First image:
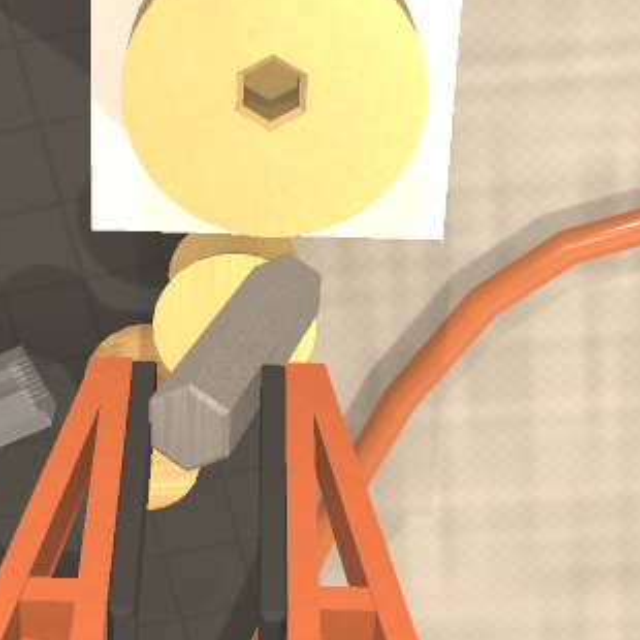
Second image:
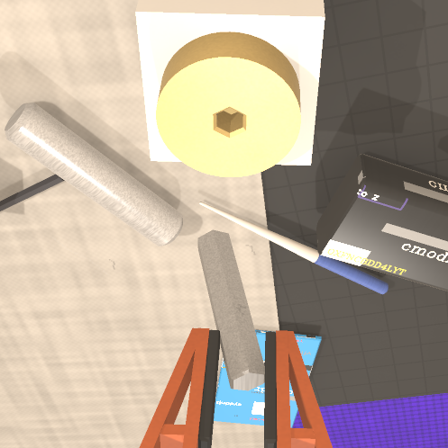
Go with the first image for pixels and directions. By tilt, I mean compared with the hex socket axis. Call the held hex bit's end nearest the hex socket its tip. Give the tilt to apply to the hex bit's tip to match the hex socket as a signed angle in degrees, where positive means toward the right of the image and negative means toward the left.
-14°

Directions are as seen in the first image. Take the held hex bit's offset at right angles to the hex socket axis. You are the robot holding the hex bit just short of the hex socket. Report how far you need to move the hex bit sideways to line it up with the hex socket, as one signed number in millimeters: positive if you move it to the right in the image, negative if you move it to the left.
-1 mm

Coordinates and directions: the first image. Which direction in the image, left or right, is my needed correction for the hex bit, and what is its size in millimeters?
Left, 1 mm

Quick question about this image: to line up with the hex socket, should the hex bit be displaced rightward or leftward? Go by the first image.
It should be displaced leftward.

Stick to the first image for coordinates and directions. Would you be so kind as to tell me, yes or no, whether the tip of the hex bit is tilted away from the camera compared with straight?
Yes

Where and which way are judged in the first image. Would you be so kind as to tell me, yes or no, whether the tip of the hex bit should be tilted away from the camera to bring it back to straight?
No

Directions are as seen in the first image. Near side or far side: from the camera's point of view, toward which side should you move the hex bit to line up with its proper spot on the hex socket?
Near side

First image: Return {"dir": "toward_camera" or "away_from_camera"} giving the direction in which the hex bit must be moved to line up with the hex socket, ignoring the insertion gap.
{"dir": "toward_camera"}

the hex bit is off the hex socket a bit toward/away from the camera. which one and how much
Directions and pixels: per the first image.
away, 4 mm
